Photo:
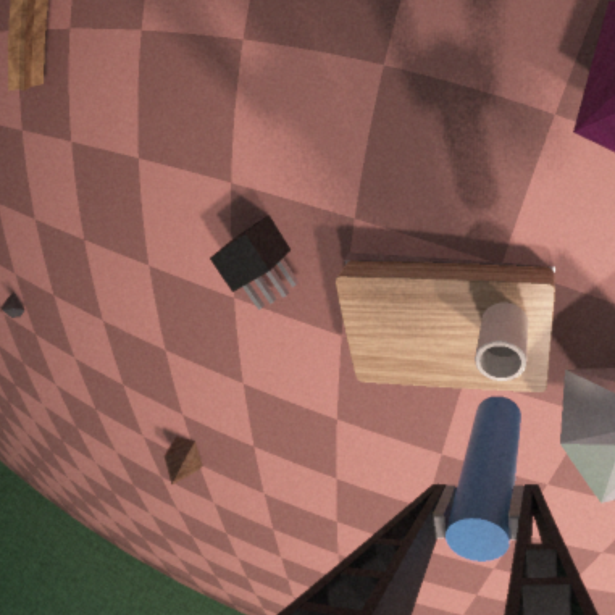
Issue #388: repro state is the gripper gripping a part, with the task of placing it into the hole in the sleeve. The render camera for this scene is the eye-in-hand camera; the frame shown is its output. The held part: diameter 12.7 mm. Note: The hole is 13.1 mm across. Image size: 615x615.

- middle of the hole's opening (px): (500, 362)
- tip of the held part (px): (498, 415)
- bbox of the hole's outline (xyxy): [479, 345, 521, 377]
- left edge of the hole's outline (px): (479, 360)
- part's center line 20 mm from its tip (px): (491, 459)
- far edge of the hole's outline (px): (498, 377)
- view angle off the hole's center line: 40 degrees
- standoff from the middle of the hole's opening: 23.4 mm
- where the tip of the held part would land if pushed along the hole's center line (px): (504, 361)
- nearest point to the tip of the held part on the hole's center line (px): (494, 416)

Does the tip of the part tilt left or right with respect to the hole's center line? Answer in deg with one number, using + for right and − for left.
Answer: 2

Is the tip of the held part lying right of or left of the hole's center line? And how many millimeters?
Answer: 1.1 mm right

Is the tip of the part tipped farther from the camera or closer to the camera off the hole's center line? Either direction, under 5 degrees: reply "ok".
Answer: farther

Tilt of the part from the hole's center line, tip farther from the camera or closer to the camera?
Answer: farther
